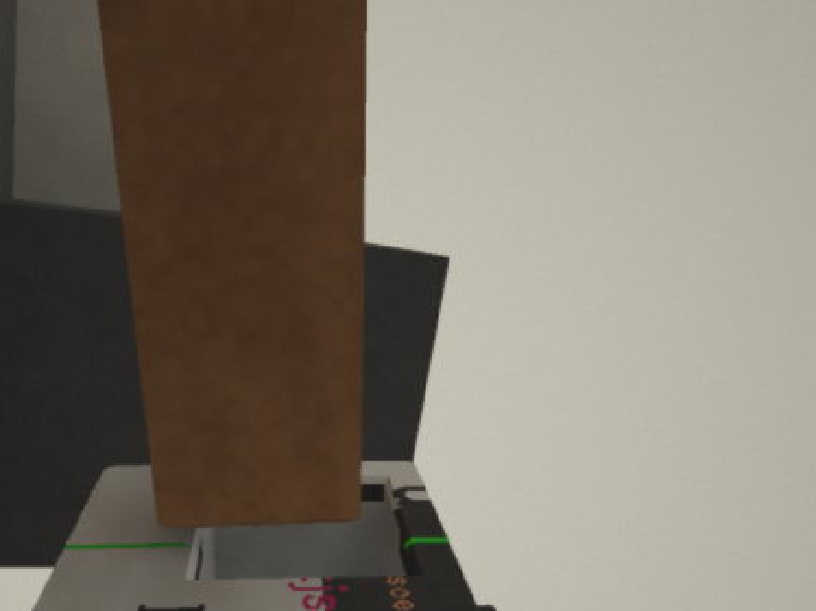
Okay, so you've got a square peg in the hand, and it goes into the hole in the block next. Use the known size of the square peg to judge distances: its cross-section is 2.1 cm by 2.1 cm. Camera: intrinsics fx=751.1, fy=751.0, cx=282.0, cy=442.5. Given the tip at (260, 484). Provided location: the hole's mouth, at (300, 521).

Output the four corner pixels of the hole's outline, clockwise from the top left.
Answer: (210, 481), (384, 478), (415, 572), (193, 576)
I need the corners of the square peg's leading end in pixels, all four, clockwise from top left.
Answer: (189, 453), (334, 448), (348, 522), (171, 528)
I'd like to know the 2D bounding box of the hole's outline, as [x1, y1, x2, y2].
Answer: [193, 478, 415, 576]
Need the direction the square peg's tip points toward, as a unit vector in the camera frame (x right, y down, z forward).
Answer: [0.03, 0.91, 0.41]
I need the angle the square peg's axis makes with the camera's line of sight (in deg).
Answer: 62
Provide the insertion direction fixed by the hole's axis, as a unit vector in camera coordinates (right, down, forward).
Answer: [0.01, 0.93, 0.38]
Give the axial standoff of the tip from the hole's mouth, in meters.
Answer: 0.0031
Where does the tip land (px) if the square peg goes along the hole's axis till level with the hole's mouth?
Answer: (261, 508)
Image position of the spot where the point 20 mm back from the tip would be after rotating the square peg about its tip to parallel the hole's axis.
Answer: (256, 315)
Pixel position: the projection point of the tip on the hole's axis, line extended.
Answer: (300, 496)
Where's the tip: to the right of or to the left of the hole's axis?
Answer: Left
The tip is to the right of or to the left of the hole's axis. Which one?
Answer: Left
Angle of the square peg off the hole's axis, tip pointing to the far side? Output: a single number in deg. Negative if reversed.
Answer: +2
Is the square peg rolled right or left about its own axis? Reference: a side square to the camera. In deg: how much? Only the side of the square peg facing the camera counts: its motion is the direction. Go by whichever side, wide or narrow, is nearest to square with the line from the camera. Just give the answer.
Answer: 2 deg left
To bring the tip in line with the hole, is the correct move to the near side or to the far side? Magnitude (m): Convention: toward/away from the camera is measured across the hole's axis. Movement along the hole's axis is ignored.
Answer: 0.0033 m to the near side
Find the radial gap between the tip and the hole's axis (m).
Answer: 0.0056
